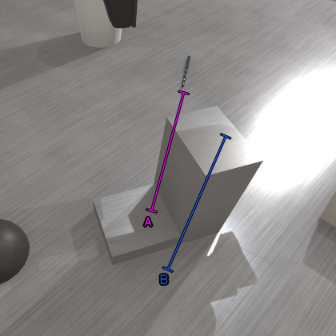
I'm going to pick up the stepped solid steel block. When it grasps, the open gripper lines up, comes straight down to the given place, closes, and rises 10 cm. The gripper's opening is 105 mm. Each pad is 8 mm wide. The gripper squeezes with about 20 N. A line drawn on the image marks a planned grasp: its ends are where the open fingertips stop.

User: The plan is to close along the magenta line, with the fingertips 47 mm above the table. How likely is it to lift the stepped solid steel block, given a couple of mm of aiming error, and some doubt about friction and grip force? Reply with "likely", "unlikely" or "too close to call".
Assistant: unlikely
